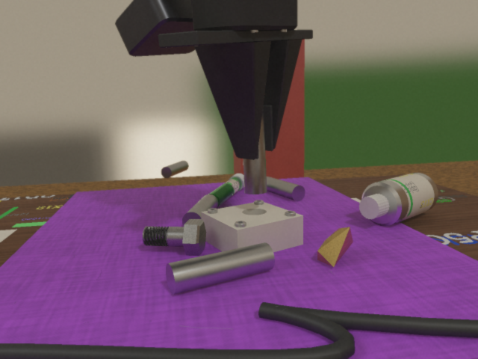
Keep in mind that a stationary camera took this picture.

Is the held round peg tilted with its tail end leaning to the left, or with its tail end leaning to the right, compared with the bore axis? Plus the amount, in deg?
1.5° left
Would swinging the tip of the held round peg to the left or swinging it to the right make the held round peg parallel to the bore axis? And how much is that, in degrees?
1.5° left
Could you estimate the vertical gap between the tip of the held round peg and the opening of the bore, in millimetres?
11.6
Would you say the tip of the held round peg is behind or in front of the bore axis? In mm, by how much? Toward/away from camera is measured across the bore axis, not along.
Unclear from this view: probably between 3.0 mm in front and 8.0 mm behind. I'd look again from closer, or from another side.
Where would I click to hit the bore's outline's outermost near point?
(254, 215)
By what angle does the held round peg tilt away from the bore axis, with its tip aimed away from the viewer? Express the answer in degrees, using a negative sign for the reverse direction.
-1.2
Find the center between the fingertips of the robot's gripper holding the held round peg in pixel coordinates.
(256, 153)
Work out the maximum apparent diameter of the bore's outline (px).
25
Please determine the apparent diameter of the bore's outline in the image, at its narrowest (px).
7
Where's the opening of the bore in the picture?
(254, 211)
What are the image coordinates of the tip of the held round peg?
(255, 192)
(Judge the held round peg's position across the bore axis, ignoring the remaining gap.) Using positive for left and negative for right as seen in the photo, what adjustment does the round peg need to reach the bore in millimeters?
+1.2 mm
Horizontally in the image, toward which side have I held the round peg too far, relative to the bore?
The right.
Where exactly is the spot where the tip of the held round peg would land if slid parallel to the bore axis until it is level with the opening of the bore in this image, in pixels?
(256, 209)
